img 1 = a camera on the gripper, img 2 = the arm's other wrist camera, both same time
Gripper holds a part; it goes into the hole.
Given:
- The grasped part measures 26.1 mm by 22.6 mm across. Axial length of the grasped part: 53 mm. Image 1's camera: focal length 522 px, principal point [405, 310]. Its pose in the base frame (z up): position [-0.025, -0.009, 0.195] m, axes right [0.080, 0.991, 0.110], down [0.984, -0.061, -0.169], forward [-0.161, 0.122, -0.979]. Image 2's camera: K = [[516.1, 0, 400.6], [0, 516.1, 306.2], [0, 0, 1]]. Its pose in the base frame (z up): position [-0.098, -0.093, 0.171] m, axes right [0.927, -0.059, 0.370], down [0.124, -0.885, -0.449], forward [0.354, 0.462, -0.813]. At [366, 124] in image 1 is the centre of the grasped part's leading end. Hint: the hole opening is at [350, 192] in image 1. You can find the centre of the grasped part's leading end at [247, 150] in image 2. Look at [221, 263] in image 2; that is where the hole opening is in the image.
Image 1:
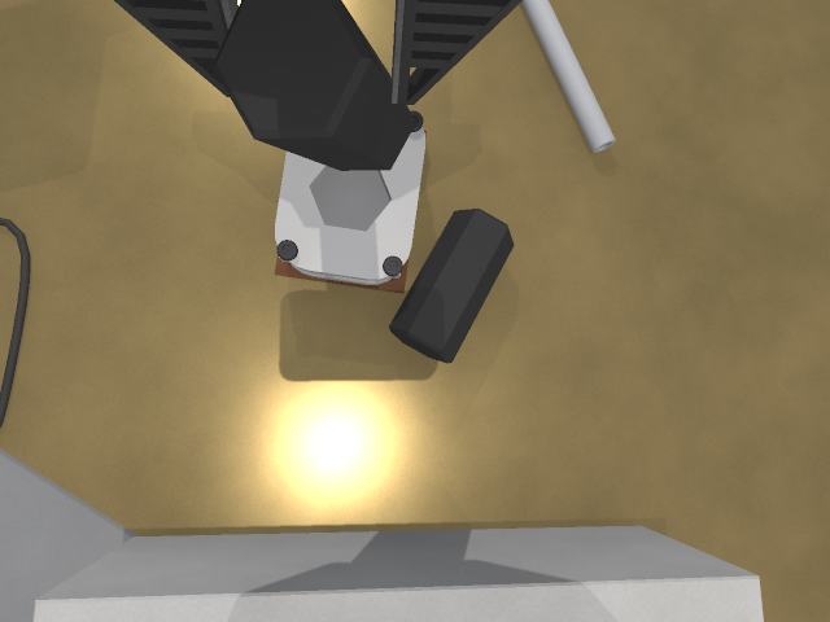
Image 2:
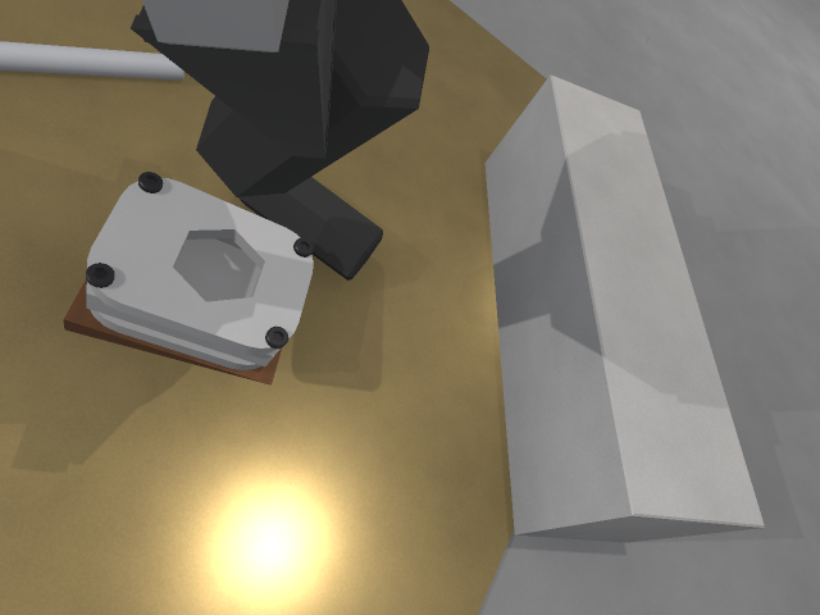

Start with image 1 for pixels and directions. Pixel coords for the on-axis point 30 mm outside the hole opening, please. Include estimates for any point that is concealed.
[349, 164]

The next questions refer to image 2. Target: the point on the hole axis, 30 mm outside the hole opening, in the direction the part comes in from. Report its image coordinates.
[245, 211]

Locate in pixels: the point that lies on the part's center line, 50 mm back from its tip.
[368, 45]

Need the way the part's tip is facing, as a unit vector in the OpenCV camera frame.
[-0.63, 0.12, 0.76]

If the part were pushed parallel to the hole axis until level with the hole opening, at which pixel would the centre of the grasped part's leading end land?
[209, 248]

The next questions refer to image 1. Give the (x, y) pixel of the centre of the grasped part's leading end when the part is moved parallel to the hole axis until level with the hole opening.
[363, 180]

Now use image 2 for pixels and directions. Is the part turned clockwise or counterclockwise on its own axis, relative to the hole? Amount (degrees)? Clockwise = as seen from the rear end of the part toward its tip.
counterclockwise, 7.4 deg

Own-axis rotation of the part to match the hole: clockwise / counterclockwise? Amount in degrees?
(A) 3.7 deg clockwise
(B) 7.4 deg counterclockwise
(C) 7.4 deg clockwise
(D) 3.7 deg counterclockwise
C

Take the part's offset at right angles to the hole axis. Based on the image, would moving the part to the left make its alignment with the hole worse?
Yes

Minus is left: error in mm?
-5 mm

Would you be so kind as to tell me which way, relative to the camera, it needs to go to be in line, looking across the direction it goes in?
Toward the camera

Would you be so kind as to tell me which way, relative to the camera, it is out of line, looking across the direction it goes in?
Away from the camera

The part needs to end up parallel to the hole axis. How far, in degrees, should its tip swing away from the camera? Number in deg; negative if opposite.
-12.6

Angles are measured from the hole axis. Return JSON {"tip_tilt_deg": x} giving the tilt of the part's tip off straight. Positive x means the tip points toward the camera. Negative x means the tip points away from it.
{"tip_tilt_deg": -12.6}

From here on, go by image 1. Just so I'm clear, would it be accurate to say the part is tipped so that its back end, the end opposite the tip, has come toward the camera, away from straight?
Yes
